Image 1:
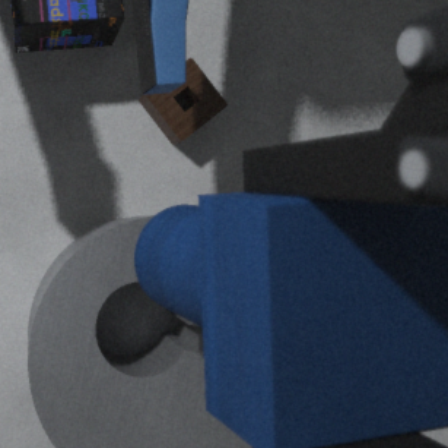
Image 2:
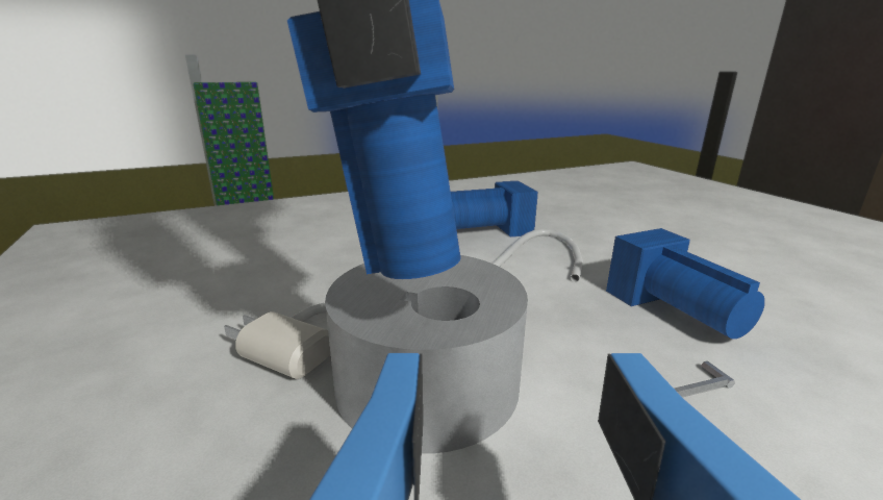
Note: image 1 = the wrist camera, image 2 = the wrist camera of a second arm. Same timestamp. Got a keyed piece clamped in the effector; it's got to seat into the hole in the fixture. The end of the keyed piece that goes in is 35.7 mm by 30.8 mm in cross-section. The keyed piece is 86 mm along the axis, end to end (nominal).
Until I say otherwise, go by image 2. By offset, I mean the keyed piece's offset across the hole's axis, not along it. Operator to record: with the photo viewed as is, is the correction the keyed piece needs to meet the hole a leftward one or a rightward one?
Rightward

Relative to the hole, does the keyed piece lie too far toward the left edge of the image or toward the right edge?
It lies too far toward the left edge.

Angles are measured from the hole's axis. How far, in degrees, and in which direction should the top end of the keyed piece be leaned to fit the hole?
9.5° to the right

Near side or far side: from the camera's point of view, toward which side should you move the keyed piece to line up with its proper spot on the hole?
Far side

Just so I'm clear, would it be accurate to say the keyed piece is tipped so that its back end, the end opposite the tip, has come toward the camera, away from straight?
No

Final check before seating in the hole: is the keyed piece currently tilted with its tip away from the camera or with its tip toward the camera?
It is tilted with its tip 5.4° toward the camera.

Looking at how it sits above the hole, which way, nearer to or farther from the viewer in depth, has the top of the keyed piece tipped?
Away from the viewer

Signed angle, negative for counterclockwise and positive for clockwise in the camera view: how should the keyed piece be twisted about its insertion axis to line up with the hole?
14.6°
